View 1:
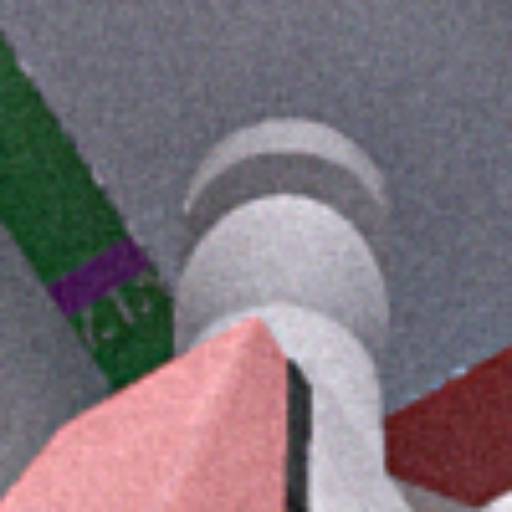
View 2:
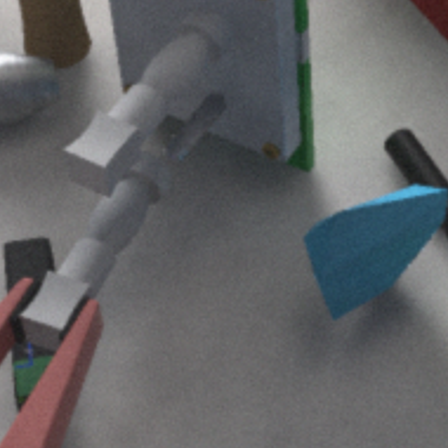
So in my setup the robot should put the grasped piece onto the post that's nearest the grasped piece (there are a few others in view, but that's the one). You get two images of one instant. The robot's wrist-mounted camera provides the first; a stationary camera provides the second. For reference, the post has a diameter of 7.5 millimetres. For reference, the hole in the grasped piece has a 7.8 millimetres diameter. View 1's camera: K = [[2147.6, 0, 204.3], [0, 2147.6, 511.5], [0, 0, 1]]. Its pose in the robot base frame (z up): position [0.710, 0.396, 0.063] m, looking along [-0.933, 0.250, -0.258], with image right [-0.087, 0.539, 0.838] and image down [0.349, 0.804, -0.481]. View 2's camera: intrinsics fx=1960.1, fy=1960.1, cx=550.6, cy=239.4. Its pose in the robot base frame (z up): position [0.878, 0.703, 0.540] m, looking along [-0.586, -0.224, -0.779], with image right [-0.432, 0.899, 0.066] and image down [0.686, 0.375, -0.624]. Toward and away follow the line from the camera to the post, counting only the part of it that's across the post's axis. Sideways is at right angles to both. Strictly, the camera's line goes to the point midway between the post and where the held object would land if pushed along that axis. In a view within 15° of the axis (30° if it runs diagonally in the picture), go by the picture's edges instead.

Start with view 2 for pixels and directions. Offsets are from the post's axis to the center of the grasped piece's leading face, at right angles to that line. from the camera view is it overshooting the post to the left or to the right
to the left
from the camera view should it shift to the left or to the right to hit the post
to the right
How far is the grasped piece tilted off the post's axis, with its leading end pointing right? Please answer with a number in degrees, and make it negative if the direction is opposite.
-6.5
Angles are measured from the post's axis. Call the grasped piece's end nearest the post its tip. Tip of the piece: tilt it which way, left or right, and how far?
6.5° to the right
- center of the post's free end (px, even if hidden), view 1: (316, 240)
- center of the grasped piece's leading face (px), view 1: (287, 217)
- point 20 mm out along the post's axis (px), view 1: (305, 299)
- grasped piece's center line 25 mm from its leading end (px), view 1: (280, 330)
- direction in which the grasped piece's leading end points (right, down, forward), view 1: [0.06, -0.45, 0.89]
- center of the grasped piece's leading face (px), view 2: (149, 167)
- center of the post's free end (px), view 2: (168, 160)
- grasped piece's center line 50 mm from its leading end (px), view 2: (79, 280)
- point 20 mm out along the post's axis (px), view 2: (135, 200)
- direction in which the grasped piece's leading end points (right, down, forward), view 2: [0.33, -0.74, 0.58]
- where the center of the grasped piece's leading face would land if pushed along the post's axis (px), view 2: (158, 156)
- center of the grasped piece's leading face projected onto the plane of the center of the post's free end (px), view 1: (290, 203)
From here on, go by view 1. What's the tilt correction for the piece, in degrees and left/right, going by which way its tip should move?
1.8° right
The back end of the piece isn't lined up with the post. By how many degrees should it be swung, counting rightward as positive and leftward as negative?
-1.8°
